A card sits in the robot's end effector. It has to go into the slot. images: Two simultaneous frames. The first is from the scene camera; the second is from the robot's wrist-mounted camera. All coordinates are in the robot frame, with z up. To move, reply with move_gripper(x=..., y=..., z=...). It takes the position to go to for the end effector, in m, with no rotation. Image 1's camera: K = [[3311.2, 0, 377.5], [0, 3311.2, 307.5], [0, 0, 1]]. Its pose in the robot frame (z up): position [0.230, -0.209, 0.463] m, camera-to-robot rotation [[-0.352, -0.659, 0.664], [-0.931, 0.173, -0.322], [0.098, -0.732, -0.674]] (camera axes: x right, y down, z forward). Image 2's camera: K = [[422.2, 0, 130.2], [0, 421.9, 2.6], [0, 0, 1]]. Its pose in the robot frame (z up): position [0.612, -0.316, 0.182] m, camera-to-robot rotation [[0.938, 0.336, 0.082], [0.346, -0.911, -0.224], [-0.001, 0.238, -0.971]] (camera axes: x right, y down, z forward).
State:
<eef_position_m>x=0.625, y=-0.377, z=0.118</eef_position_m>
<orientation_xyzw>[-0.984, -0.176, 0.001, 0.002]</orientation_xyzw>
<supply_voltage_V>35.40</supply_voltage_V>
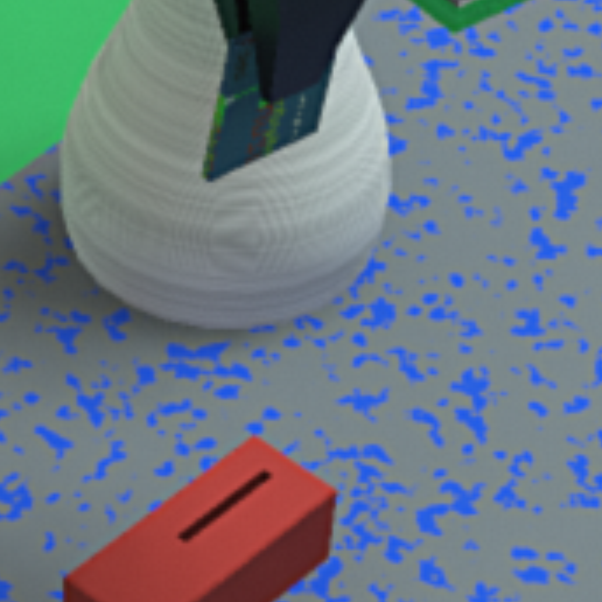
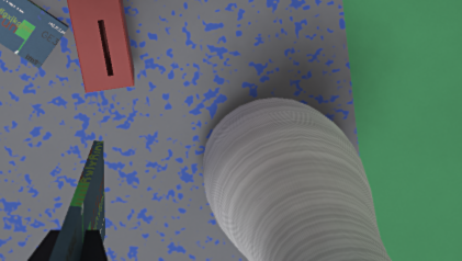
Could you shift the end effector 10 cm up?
move_gripper(x=0.625, y=-0.377, z=0.218)
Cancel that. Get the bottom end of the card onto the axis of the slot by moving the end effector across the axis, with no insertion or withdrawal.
move_gripper(x=0.621, y=-0.375, z=0.118)
